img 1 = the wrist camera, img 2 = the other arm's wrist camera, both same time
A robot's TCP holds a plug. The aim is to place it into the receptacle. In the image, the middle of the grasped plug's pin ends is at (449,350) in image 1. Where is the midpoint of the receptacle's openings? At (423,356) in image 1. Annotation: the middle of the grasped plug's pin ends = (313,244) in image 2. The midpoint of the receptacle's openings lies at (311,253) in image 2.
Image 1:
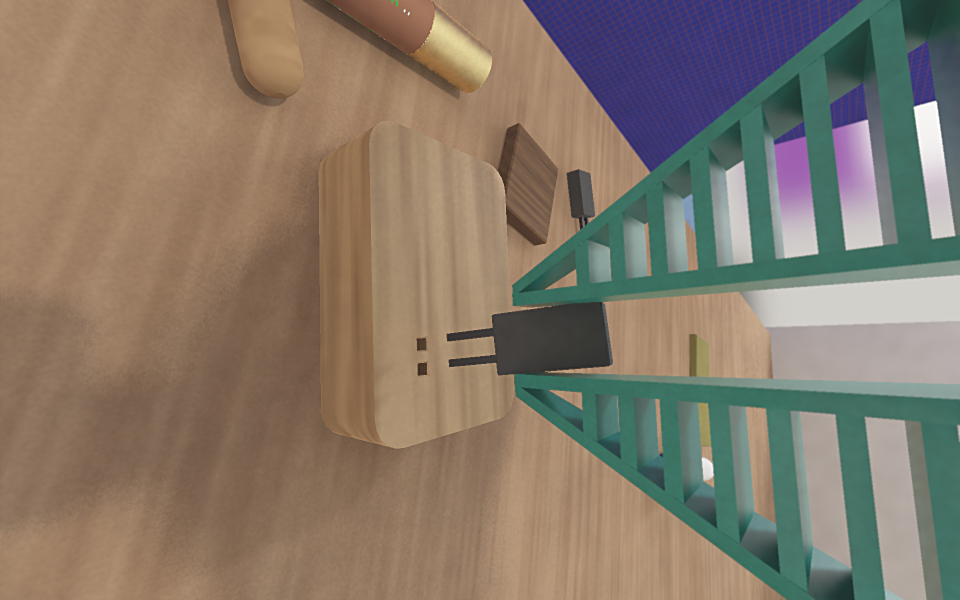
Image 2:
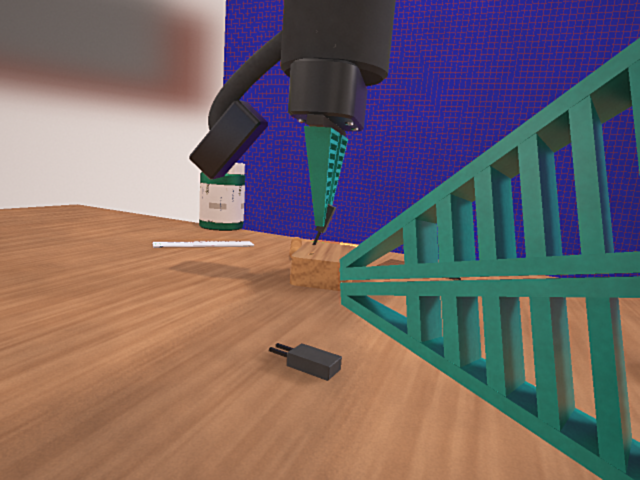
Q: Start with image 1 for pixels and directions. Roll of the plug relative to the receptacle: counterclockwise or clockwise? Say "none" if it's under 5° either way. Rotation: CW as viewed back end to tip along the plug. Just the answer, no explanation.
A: none

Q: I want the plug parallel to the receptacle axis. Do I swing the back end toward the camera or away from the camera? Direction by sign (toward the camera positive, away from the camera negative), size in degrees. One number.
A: 19

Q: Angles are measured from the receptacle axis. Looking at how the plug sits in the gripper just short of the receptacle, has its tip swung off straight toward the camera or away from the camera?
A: Its tip has swung 19° toward the camera.

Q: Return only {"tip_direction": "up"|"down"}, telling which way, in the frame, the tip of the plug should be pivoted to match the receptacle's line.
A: {"tip_direction": "up"}

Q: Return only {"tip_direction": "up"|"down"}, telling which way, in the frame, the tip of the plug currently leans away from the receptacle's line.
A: {"tip_direction": "down"}

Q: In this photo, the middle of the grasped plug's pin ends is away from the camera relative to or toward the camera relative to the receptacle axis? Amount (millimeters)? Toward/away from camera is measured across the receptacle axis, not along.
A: away, 1.3 mm

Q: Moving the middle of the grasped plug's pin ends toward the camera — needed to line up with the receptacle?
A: yes
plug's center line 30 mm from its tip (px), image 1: (603,333)
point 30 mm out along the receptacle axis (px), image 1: (546,358)
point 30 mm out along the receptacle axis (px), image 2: (314,212)
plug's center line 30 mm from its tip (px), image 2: (331,206)
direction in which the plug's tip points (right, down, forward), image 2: [-0.41, 0.90, 0.15]
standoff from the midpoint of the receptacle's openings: 6.5 mm
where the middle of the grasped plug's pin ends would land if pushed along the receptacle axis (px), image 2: (313,253)
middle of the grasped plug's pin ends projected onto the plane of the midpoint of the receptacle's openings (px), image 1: (427,350)
